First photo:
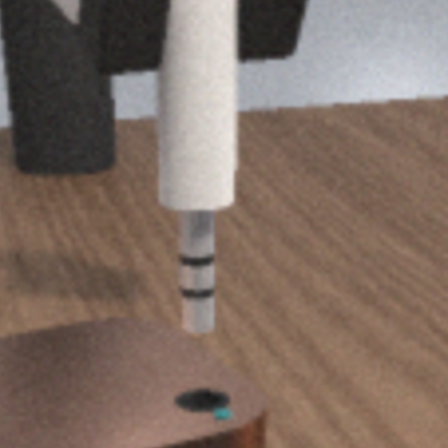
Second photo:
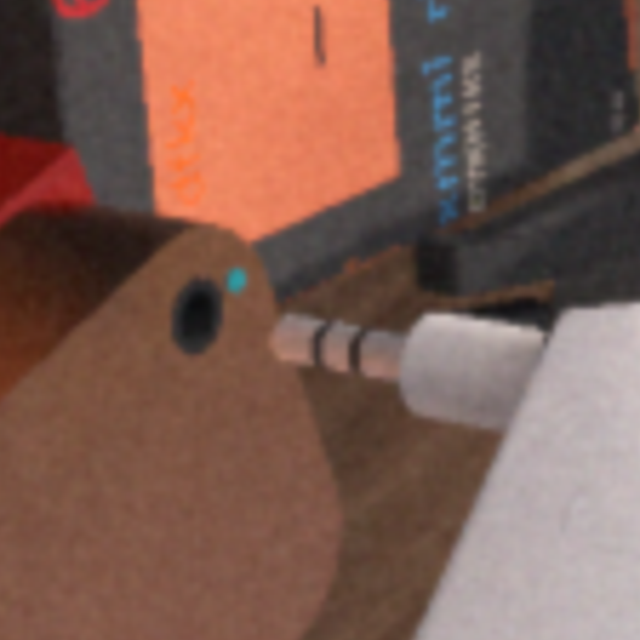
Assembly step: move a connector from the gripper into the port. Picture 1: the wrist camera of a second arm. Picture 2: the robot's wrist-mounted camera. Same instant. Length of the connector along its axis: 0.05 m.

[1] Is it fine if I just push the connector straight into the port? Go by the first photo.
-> Yes. It's lined up and straight, so guide it straight in.
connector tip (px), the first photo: (198, 331)
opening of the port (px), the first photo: (202, 400)
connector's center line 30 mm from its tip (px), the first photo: (195, 26)
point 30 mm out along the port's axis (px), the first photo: (199, 118)
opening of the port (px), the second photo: (197, 315)
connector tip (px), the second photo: (281, 336)
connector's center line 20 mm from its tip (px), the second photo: (497, 376)
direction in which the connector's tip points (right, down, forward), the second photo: [-0.85, -0.11, 0.51]
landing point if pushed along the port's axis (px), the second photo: (199, 320)
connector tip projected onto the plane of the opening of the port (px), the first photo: (199, 401)
